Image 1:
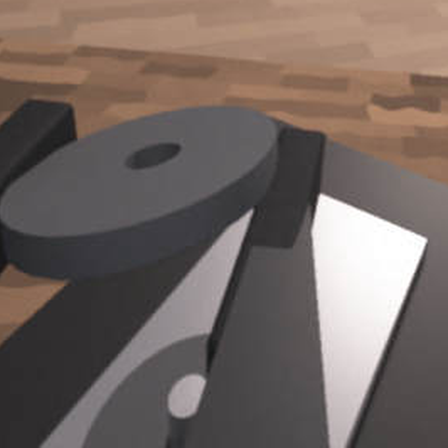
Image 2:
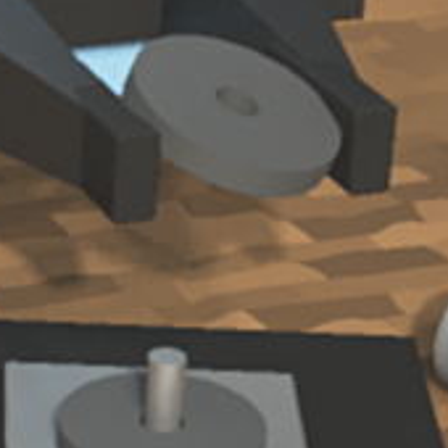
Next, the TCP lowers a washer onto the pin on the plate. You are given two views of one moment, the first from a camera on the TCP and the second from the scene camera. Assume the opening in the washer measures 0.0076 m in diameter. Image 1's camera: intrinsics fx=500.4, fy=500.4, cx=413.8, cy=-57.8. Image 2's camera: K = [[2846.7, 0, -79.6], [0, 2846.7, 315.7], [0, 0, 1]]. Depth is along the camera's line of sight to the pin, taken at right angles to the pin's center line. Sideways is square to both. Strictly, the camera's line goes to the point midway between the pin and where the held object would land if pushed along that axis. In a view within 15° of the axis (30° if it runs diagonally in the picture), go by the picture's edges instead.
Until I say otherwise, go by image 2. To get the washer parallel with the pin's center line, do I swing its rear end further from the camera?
Yes
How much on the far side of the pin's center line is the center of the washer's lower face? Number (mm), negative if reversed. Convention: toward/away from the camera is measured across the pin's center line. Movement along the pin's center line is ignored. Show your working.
Image 2: bottom at (224, 129), pin at (167, 356)
Image 1: bottom at (157, 190), pin at (188, 395)
Let g be the gap along the axis, d the offset away from image 2's camera, and s the offset to the right in image 2
s ≈ 6.0 mm
In image 2 it looks 37.3 mm out along the axis: 0.88 g + 0.47 d = 37.3
In image 1 it looks 24.9 mm out along the axis: 0.49 g - 0.57 d + 0.66 s = 24.9
Solving: g = 42.5 mm, d = -0.2 mm
Answer: -0.2
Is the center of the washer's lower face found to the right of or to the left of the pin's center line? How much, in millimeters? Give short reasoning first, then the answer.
Bottom at (224, 129), pin at (167, 356)
Gap along the axis ≈ 42.4 mm
Pushed straight on, it lands at (203, 361)
Its miss has a component of 36.0 px to the right
Scale that way ≈ 5.98 px/mm
Offset = 36.0 / 5.98 = 6.0 mm
Answer: Right, 6.0 mm
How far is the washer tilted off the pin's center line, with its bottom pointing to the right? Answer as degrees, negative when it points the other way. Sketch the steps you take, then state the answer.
Bottom at (224, 129)
10 mm back along its center line: (248, 79)
If it were straight, that would be at (229, 71)
The difference has a component of 19.0 px to the right
At about 6.32 px/mm, that's 19.0 / 6.32 = 3.0 mm
Its rear end leans asin(3.0 / 10) = 17° that way, so its bottom points to the left
Answer: -17
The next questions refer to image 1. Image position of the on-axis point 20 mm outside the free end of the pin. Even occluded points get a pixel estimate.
(186, 316)
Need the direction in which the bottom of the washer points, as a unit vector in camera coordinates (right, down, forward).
[0.08, 0.99, 0.09]
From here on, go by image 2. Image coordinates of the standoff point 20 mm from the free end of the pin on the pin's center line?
(176, 249)
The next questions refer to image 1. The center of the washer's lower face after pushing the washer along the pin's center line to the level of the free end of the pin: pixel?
(165, 372)
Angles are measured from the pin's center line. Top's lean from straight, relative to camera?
19° away from the camera.
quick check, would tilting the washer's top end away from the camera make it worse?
yes
